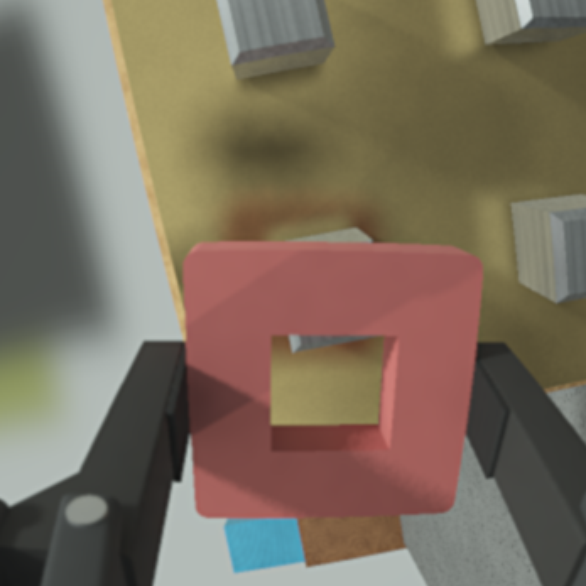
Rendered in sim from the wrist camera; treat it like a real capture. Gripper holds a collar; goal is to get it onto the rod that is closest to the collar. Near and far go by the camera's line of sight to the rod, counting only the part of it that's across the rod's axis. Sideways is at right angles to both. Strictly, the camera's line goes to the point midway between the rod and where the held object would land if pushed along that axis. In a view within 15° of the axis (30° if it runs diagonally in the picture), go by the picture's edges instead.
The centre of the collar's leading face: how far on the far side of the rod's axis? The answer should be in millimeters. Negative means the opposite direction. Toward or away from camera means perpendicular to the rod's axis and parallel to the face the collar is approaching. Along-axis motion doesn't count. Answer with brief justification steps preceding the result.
Leading end at (326, 372), rod at (332, 299)
Gap along the axis ≈ 13.1 mm
Pushed straight on, it lands at (320, 350)
Its miss has a component of 43.7 px further from the camera
Scale that way ≈ 4.75 px/mm
Offset = 43.7 / 4.75 = 9.2 mm
Final answer: 9.2
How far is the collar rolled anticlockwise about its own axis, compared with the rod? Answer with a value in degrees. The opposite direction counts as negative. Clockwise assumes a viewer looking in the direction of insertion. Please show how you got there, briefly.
Across its leading end, its midline runs from (195, 373) to (451, 372)
Matched to the rod, that would run from (198, 398) to (451, 348)
So it's rolled about 12° clockwise
Final answer: -12
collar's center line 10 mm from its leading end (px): (332, 392)
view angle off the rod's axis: 15 degrees
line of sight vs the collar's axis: 20 degrees
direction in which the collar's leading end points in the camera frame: [-0.01, -0.36, 0.93]
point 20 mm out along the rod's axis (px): (346, 326)
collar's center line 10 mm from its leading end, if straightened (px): (332, 393)
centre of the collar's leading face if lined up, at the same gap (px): (341, 316)
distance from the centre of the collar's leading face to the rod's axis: 11.0 mm
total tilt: 1 degree
